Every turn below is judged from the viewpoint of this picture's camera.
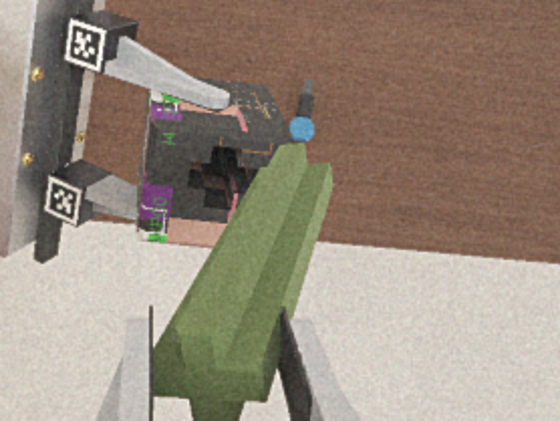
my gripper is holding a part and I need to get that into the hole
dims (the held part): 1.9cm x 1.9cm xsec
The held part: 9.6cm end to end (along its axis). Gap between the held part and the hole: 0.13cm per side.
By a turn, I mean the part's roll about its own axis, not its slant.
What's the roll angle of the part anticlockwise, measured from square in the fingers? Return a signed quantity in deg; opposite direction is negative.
12
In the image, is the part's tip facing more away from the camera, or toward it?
away
